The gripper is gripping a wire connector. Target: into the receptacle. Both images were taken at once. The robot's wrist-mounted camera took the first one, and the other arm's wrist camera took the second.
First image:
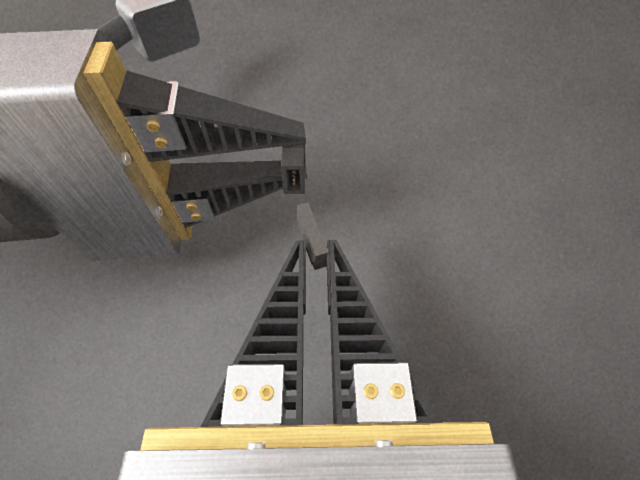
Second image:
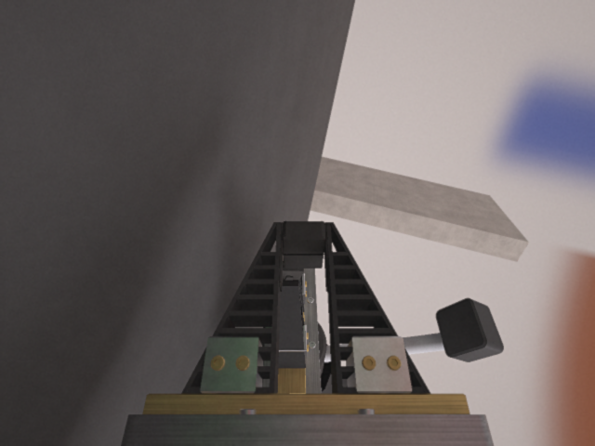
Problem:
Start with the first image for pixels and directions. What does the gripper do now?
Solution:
Tilt the wire connector's back end 19° to the left and 5° nearer to the camera, pivoting on its tip. Move the wire connector 4.3 mm to the left and 5.4 mm nearer to the camera. Then slide it straight in.

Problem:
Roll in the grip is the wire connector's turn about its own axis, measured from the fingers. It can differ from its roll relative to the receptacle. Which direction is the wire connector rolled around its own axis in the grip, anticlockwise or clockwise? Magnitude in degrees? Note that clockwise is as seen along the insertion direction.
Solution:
Clockwise, 1°

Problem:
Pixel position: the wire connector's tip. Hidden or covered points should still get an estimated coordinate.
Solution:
(302, 211)

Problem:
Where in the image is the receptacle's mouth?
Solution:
(293, 180)

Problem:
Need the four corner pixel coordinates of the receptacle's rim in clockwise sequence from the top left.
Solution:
(285, 169), (299, 169), (300, 190), (287, 190)

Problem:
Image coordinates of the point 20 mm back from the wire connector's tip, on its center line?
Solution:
(317, 251)

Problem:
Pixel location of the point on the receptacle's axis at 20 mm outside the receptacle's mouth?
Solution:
(291, 217)

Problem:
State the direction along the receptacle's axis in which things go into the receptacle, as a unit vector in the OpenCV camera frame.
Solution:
[-0.01, -0.84, 0.54]

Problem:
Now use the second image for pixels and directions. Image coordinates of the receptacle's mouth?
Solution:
(303, 259)

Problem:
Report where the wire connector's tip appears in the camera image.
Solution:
(291, 266)

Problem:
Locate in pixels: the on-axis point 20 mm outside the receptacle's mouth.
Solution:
(302, 280)

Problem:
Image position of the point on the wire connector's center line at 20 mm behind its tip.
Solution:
(288, 274)

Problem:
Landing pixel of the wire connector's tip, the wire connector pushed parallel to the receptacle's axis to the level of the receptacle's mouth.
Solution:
(291, 252)

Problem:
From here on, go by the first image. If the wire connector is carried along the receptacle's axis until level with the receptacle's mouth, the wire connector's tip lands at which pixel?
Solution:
(302, 189)
